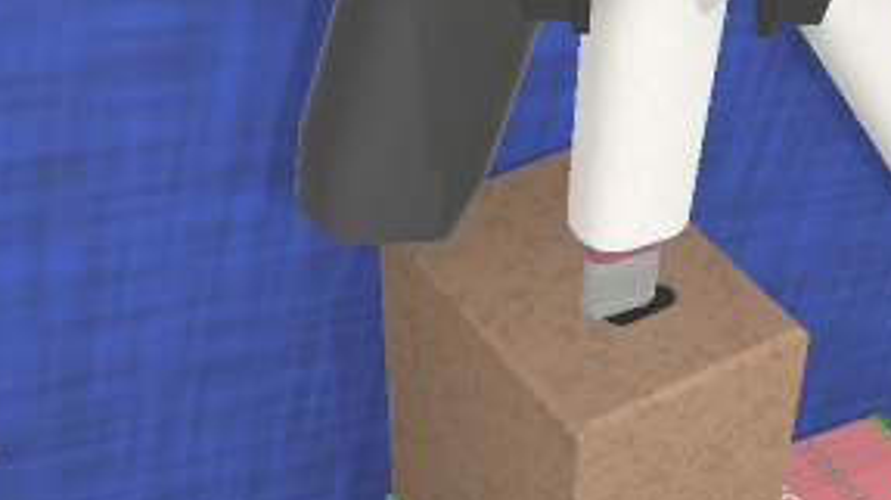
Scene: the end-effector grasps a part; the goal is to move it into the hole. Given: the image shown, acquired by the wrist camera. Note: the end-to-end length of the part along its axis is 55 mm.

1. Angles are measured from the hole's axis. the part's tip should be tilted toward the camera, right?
yes
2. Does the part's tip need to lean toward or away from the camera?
It needs to lean toward the camera.
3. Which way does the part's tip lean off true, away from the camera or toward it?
Away
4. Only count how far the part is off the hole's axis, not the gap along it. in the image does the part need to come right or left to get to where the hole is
right
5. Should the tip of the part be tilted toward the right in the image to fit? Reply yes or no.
yes
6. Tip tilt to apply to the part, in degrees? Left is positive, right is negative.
-2°
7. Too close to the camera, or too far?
Too close.
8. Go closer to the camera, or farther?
Farther.
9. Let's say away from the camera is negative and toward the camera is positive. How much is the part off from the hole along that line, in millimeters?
+7.8 mm
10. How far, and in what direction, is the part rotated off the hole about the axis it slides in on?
7 degrees clockwise
